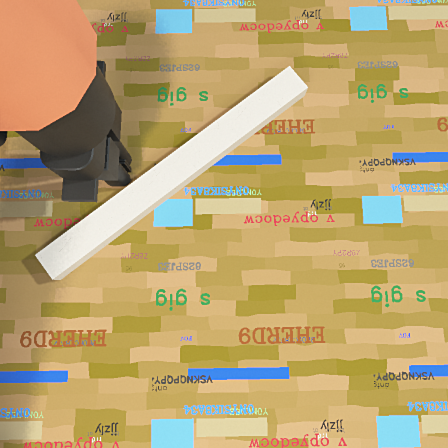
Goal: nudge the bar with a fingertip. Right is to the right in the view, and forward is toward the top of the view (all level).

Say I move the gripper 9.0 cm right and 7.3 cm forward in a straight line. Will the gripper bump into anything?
No.
